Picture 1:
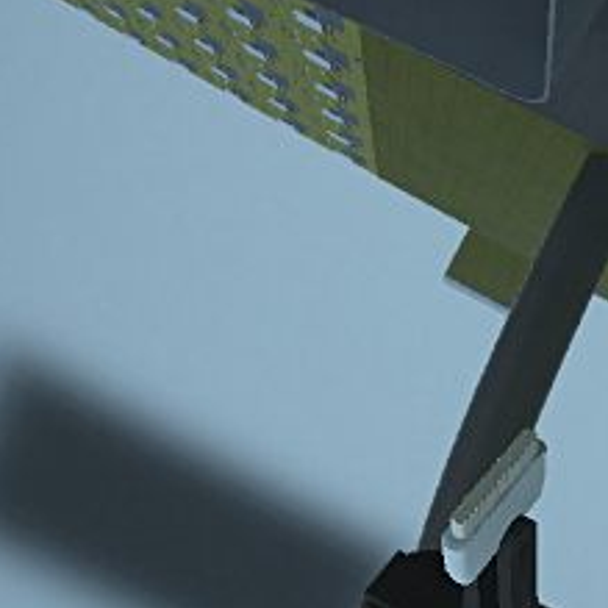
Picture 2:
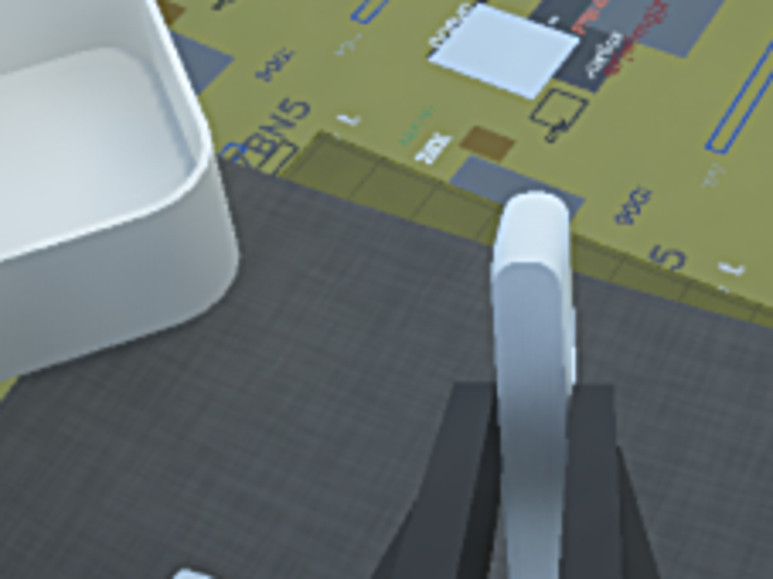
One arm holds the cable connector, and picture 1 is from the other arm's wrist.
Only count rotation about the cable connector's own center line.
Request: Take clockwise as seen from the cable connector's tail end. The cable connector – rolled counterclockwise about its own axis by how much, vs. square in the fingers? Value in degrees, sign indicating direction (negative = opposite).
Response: 2

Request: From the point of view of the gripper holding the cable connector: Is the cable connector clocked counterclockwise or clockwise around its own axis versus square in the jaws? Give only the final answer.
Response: counterclockwise
